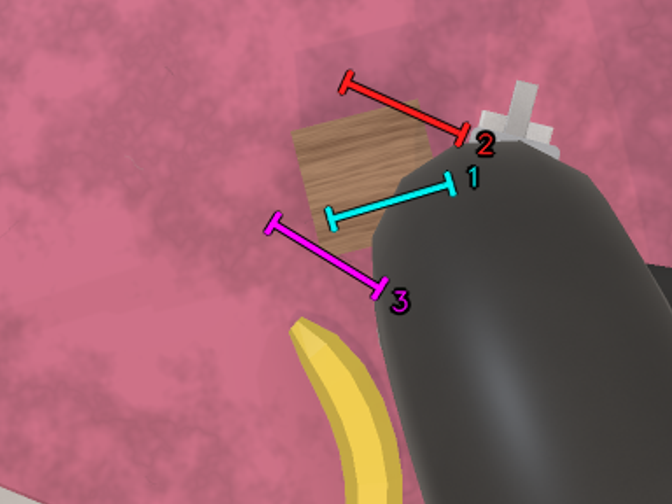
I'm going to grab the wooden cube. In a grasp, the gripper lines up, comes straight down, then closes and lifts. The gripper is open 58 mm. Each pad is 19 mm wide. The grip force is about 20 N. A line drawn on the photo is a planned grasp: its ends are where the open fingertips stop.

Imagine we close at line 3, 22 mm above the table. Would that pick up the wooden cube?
No
